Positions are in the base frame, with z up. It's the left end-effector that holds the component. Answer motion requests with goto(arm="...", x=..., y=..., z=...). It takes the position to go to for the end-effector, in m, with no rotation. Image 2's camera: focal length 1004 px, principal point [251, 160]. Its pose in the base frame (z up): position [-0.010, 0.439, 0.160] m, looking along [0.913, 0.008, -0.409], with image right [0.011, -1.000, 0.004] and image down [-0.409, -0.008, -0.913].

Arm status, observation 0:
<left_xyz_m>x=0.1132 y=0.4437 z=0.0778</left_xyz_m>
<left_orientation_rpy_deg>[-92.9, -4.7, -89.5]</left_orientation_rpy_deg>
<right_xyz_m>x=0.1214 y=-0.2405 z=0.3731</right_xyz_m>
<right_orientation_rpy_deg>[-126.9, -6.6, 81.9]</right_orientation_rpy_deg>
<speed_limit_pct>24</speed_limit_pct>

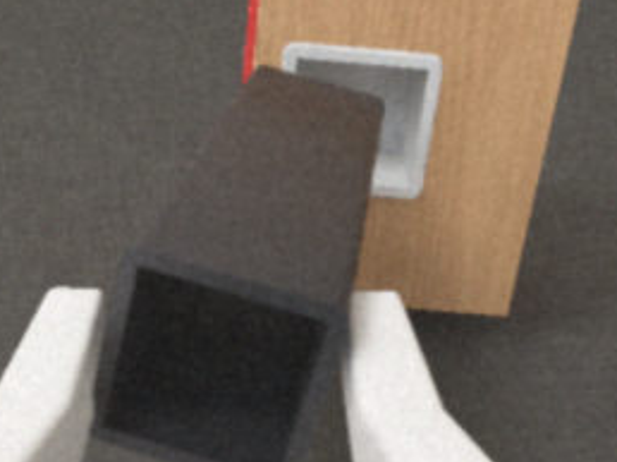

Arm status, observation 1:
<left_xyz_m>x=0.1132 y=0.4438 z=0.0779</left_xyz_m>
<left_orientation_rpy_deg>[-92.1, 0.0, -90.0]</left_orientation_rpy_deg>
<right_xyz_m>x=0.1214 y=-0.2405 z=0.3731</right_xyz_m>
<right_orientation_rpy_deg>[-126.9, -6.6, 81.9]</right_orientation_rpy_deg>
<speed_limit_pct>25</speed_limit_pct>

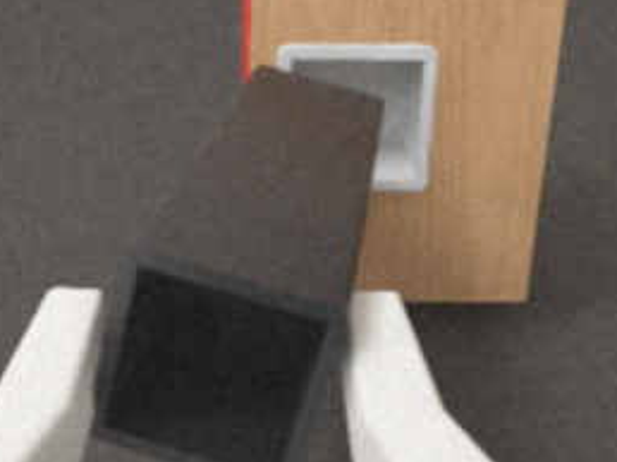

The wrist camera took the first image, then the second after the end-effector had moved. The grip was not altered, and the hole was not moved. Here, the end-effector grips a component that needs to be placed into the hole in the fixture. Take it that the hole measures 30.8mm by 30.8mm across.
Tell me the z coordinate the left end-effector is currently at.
0.0779 m

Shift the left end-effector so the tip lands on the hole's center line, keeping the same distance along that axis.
goto(arm="left", x=0.1132, y=0.4313, z=0.0775)
